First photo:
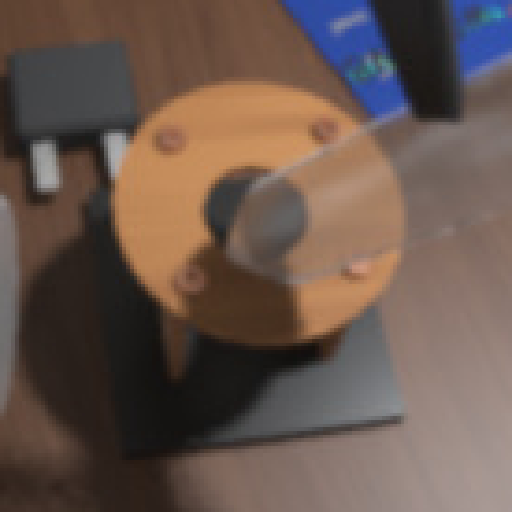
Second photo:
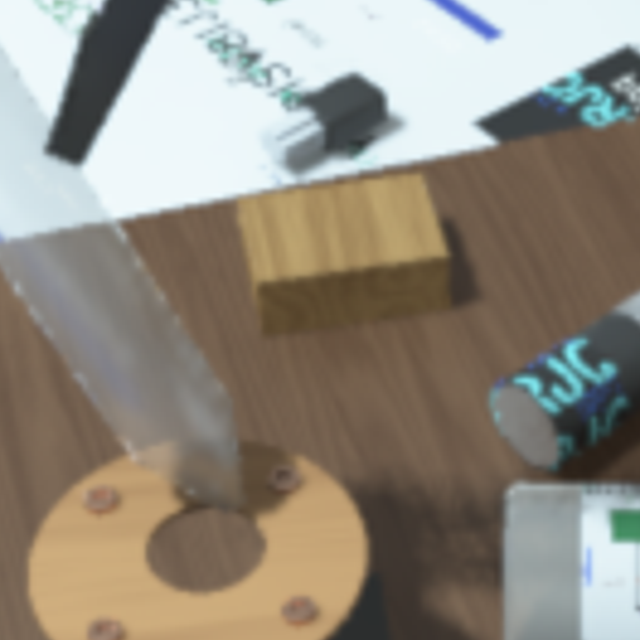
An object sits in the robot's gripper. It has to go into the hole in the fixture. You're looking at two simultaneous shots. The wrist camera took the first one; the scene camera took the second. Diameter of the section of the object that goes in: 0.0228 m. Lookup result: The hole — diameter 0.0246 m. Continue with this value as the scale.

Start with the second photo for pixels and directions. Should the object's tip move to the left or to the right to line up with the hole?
Left
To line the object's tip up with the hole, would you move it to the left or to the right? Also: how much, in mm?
Left, 6.6 mm
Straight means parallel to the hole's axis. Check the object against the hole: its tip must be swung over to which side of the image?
Left
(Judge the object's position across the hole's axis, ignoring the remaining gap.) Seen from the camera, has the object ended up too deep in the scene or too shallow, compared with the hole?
Too deep
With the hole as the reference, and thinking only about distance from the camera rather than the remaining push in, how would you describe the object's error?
Further from the camera than the target
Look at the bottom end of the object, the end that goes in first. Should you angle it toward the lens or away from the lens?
away
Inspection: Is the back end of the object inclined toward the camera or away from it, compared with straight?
The back end is inclined 17° away from the camera.
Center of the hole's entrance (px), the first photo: [256, 212]
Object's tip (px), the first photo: [237, 251]
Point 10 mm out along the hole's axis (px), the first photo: [261, 190]
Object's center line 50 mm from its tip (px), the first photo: [374, 192]
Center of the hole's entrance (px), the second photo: [205, 547]
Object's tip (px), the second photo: [232, 503]
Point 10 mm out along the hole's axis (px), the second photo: [200, 514]
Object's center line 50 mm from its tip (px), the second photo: [104, 313]
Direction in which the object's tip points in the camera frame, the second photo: [0.40, 0.73, 0.55]
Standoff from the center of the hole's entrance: 1.5 mm
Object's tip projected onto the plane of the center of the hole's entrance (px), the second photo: [232, 508]
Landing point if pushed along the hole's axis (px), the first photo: [236, 254]
